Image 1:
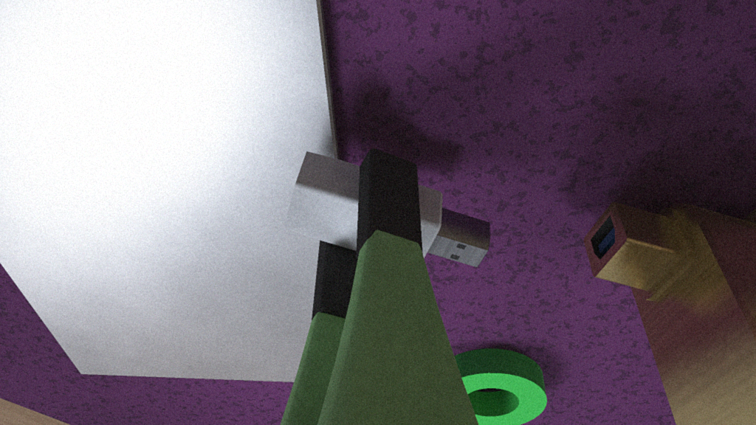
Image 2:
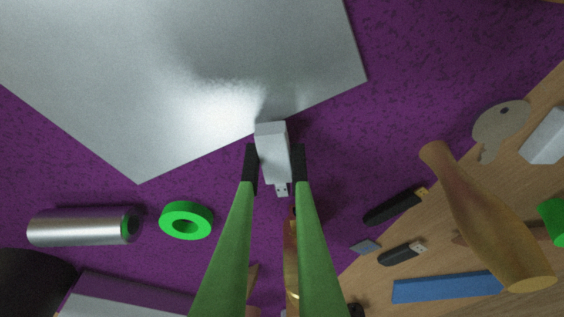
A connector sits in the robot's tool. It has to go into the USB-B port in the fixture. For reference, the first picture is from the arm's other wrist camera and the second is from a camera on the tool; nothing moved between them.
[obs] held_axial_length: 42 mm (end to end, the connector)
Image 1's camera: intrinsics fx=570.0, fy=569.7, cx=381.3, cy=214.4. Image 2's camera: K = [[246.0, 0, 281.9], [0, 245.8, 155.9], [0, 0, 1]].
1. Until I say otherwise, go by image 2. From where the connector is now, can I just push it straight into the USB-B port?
Not yet. Tilt the connector's rear end 3° towards the camera, pivoting on its tip. Move the connector 6.8 mm right and 4.9 mm away from the camera. Then guide it straight in.

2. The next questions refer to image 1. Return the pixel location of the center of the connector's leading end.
(483, 246)

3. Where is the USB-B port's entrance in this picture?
(603, 239)

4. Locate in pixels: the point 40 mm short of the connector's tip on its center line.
(302, 191)

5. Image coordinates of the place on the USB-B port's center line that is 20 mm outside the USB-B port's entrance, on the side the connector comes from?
(520, 216)

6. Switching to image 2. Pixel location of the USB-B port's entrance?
(299, 211)

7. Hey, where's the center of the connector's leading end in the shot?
(283, 192)

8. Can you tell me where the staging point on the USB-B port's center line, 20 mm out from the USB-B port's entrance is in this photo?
(295, 190)

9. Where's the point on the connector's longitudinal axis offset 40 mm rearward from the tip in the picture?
(270, 131)

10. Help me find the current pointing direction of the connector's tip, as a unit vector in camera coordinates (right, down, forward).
[0.15, 0.77, 0.62]

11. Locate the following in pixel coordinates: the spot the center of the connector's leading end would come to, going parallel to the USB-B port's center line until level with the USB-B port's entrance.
(289, 219)

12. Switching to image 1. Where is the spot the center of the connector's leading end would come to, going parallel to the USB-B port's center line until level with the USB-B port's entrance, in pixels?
(594, 275)

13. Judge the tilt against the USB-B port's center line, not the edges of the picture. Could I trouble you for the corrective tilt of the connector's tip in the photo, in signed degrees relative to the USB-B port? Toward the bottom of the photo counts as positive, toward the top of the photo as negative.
-2°

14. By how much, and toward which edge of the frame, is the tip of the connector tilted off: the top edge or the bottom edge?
2° toward the bottom edge

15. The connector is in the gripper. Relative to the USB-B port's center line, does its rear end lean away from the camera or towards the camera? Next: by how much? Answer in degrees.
away, 2°

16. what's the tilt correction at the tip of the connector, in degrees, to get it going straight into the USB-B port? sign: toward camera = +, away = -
-2°
